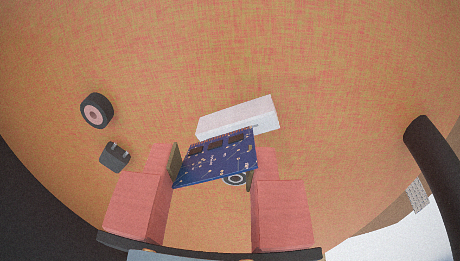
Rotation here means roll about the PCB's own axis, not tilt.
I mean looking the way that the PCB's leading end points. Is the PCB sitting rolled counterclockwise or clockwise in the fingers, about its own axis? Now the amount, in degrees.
counterclockwise, 22°
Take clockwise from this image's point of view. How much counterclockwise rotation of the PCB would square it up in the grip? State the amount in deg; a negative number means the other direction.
-22
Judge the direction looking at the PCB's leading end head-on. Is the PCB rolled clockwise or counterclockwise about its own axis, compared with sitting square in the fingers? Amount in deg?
clockwise, 22°
